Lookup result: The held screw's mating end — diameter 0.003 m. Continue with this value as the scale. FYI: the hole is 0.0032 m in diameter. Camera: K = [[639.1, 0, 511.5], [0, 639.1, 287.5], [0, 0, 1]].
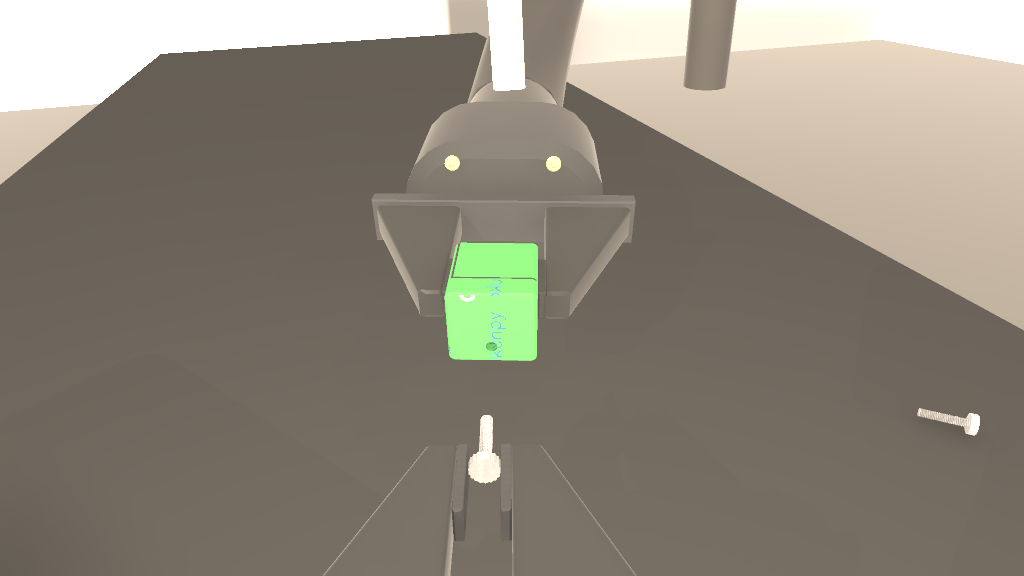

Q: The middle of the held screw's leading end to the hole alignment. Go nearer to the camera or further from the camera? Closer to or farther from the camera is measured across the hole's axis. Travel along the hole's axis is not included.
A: nearer

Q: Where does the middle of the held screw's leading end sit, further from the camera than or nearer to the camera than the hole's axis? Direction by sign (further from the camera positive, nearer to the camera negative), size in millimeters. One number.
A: 1.0

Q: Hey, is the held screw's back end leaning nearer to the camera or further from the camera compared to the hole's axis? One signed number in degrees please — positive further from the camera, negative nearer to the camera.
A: -5.1

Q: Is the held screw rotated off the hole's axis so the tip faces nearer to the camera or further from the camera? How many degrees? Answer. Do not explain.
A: further, 5.1 degrees

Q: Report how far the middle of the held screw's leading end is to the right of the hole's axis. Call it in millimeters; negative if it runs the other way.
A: 0.6

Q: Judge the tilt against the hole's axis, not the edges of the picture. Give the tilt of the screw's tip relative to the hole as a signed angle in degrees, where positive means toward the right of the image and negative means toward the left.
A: -2.1°

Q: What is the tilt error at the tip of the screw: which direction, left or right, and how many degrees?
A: Left, 2.1°

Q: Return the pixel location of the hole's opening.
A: [491, 346]

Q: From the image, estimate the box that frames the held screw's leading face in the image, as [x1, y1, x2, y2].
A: [480, 414, 493, 424]

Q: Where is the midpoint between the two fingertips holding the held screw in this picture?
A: [485, 458]

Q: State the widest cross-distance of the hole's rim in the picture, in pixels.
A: 12 px

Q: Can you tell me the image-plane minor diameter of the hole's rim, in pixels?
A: 9 px

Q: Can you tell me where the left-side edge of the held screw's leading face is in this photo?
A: [480, 418]

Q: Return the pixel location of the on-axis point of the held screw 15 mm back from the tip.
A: [485, 464]

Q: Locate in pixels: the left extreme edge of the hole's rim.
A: [485, 346]

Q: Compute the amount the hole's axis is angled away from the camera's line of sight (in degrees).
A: 38.7 degrees

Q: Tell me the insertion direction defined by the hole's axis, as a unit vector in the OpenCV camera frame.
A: [0.04, -0.55, 0.84]

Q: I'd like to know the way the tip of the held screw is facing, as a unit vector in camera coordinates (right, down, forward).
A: [-0.01, -0.48, 0.88]

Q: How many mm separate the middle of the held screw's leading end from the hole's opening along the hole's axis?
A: 26.4 mm

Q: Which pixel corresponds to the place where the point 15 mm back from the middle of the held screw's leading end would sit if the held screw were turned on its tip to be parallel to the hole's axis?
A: [482, 468]

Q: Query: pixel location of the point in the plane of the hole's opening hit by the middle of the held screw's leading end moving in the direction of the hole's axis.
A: [493, 349]
